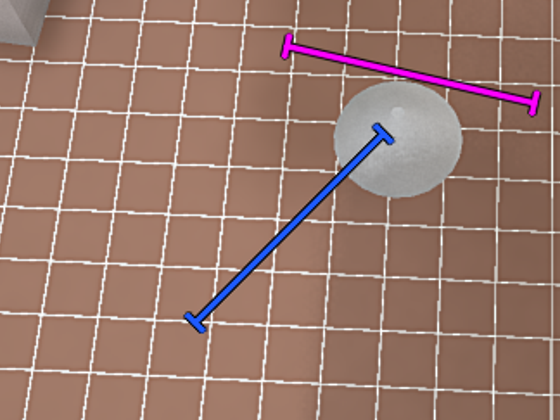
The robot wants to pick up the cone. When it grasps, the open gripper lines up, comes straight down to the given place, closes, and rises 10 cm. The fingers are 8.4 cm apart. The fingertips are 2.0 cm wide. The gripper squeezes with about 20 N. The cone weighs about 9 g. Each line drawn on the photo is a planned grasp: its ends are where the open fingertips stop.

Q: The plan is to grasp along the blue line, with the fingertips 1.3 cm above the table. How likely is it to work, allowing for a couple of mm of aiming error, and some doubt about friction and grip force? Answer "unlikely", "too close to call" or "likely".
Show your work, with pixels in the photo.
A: Open fingertips: (195, 322) and (383, 133)
Way in: a finger hits the cone at (403, 115).
Answer: unlikely
